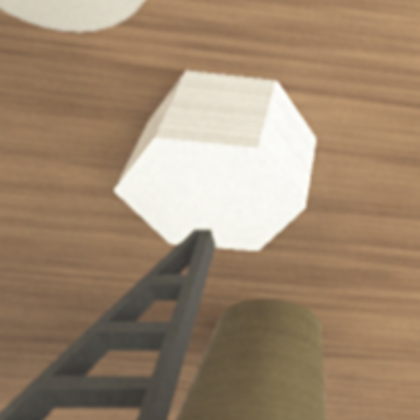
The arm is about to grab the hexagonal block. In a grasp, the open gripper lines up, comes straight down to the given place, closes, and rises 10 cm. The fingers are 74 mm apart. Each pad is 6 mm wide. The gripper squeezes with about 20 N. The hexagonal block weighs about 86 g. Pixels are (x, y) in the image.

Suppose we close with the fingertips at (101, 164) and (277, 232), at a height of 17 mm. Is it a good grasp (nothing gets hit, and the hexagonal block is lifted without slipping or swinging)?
No.
